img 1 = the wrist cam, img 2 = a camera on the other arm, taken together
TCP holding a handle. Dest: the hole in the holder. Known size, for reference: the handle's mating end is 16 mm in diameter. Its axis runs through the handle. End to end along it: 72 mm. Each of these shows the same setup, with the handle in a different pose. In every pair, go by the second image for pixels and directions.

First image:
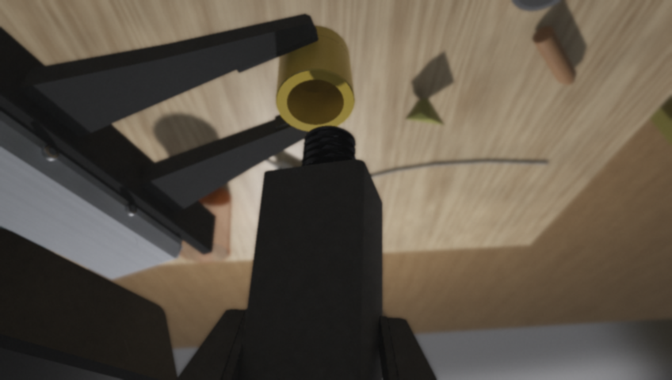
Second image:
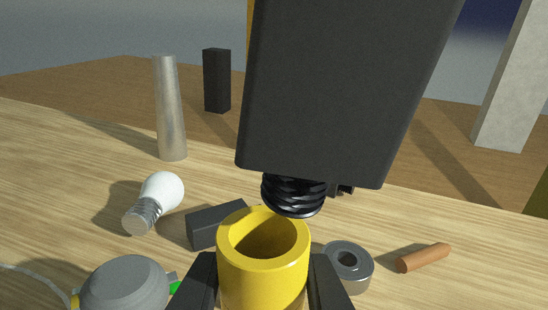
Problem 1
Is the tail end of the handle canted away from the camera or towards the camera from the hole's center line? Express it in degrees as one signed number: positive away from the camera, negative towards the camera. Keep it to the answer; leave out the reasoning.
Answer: -8

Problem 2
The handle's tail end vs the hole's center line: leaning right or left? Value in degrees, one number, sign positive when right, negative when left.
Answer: 8
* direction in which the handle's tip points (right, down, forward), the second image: [-0.15, 0.81, 0.57]

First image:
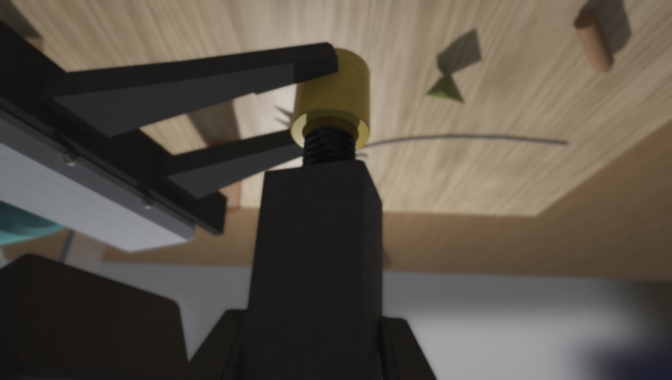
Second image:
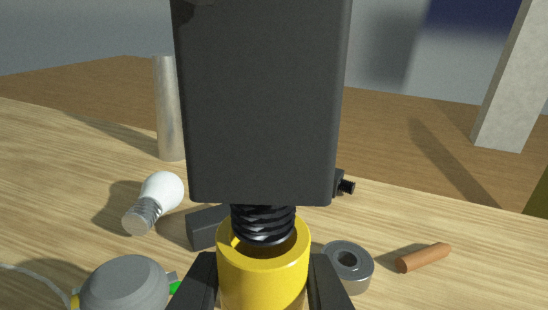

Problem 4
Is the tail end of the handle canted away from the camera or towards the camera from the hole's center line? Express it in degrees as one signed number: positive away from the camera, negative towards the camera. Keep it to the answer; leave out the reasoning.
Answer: 0

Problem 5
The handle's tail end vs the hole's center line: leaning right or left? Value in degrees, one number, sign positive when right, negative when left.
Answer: 0
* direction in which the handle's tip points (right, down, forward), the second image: [-0.02, 0.89, 0.46]
